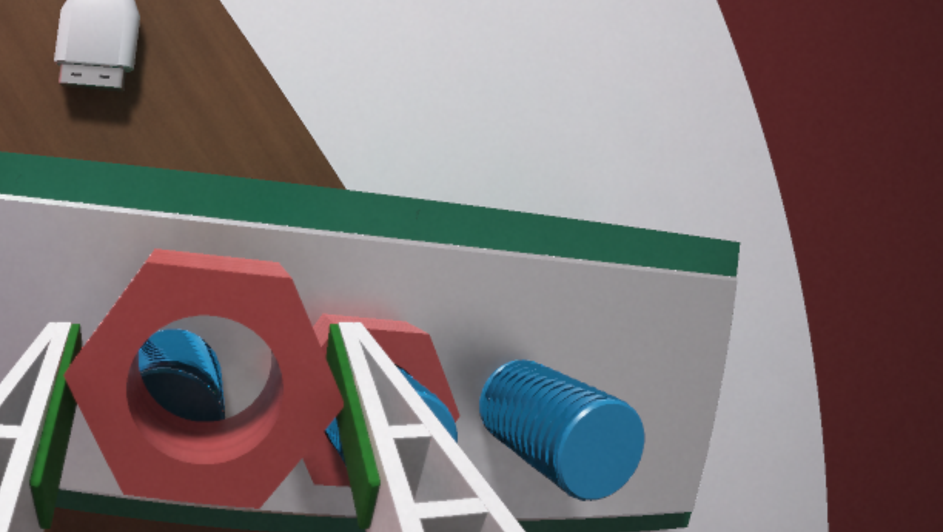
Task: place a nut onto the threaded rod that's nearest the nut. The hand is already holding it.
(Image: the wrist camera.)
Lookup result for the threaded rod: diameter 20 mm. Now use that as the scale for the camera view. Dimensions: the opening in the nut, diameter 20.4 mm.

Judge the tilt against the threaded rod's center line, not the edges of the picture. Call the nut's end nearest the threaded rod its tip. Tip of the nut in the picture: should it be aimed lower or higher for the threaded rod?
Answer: lower

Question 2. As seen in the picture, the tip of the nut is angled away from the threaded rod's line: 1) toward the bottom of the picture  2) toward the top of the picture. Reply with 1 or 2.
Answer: 2

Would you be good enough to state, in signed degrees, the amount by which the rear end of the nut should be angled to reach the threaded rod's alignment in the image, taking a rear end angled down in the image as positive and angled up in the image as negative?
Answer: -3.0°

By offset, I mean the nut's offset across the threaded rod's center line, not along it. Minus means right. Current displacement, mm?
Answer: -6.4 mm

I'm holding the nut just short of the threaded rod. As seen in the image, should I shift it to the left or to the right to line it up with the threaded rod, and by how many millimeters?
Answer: To the left, 6.4 mm

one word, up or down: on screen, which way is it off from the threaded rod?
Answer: up

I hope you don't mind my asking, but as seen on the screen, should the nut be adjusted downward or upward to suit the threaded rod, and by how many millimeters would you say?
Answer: Downward, 11.6 mm

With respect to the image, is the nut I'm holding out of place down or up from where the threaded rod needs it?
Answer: up
